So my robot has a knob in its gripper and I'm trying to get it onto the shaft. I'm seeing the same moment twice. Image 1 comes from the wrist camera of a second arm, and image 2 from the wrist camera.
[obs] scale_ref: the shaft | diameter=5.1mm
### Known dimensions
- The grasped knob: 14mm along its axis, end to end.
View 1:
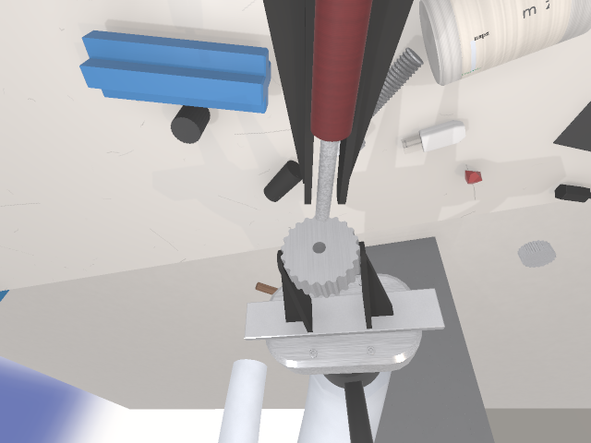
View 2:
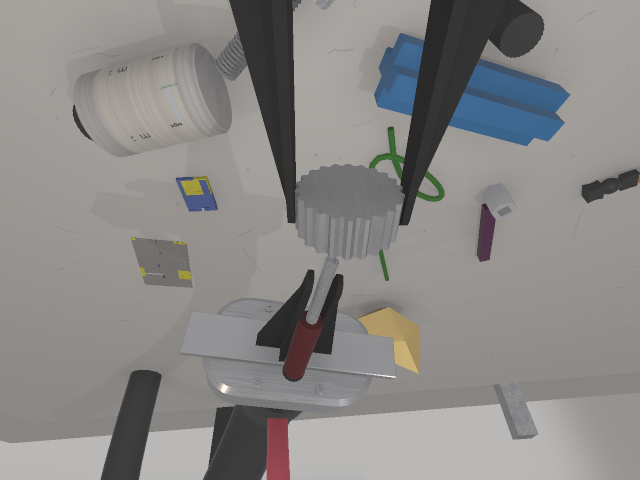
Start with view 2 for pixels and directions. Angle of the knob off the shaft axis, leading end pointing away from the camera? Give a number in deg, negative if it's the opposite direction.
-1
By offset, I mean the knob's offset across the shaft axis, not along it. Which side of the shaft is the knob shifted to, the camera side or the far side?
The camera side, 1 mm.
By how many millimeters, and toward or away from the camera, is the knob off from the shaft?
1 mm toward the camera.
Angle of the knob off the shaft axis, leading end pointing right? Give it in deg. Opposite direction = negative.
+12
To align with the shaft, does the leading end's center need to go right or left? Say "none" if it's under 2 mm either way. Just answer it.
none
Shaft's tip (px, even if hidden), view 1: (322, 218)
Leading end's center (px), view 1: (319, 247)
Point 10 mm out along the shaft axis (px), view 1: (320, 233)
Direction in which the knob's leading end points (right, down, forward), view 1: [-0.20, -0.56, -0.81]
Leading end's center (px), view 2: (346, 226)
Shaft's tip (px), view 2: (332, 259)
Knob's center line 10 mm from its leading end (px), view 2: (348, 199)
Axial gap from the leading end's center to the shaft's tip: 18 mm
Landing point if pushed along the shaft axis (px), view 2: (333, 262)
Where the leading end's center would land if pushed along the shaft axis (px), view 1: (321, 221)
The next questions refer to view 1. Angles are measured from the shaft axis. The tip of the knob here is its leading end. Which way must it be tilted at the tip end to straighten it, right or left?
right
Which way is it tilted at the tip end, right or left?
left
